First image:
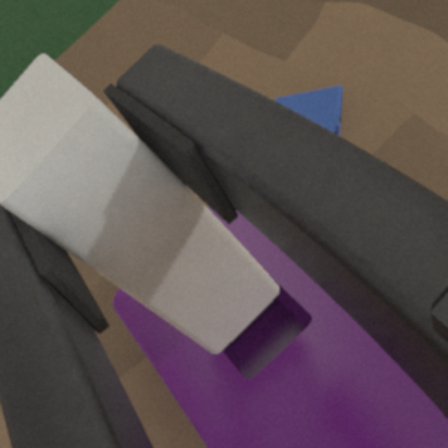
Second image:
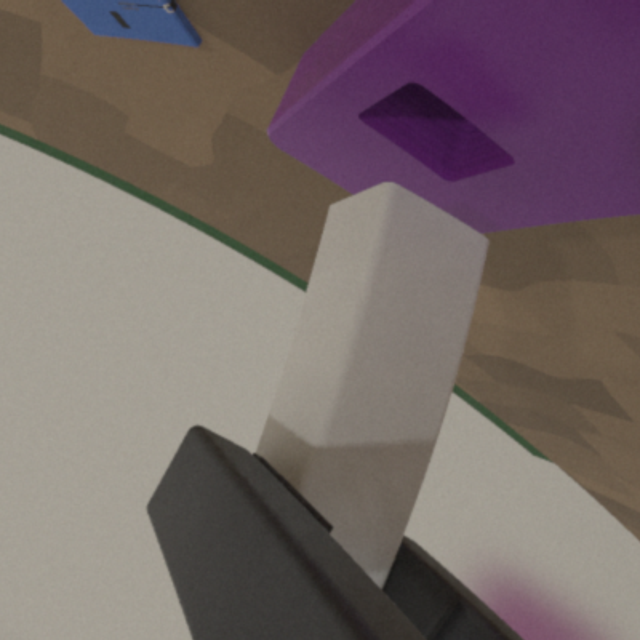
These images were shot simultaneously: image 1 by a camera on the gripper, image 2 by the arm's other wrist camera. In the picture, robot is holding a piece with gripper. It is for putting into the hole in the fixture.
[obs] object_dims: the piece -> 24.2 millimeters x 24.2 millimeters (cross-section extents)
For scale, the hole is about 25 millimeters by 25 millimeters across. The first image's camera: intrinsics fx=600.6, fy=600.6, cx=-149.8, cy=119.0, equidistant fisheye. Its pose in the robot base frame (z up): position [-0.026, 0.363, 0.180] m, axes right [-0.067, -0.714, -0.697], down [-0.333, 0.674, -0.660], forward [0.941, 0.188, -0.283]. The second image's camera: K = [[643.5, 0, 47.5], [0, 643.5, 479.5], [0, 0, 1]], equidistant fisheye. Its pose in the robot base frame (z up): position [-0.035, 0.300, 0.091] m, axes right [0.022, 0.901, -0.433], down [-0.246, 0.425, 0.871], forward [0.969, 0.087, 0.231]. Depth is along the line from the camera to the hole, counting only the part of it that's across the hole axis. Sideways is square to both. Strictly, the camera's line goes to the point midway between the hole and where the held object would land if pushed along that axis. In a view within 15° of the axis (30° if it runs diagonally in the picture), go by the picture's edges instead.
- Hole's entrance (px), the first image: (257, 324)
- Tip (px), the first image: (224, 295)
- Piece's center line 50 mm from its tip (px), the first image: (130, 212)
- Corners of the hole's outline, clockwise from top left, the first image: (203, 328), (264, 271), (315, 318), (247, 382)
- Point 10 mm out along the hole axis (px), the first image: (248, 308)
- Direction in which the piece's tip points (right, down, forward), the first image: [0.79, 0.53, 0.32]
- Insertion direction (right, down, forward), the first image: [0.70, 0.66, 0.28]
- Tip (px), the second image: (407, 222)
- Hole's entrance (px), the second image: (433, 136)
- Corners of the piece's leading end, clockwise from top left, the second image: (326, 206), (389, 180), (493, 242), (420, 255)
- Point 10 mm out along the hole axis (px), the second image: (417, 177)
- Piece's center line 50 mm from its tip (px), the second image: (334, 472)
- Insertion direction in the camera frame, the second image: [0.43, -0.87, -0.23]
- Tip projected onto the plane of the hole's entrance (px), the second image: (437, 149)
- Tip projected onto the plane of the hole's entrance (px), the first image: (243, 325)
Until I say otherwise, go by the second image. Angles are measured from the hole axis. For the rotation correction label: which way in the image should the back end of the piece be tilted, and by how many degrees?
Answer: Left, 9°
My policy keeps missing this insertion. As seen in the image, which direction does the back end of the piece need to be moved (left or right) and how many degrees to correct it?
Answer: Left, 9 degrees
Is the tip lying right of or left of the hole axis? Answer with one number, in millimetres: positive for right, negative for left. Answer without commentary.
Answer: +1
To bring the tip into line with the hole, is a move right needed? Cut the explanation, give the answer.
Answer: No
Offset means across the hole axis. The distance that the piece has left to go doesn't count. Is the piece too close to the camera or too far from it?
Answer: Too far
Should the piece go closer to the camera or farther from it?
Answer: Closer
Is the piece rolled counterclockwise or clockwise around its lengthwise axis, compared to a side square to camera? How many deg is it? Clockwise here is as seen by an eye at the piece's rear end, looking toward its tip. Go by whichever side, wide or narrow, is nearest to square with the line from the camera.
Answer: Clockwise, 30 degrees
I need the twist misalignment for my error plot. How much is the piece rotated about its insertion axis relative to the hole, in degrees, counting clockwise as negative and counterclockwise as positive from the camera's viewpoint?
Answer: -3°
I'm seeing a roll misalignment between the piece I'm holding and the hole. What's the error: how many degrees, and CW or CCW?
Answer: 3° CW
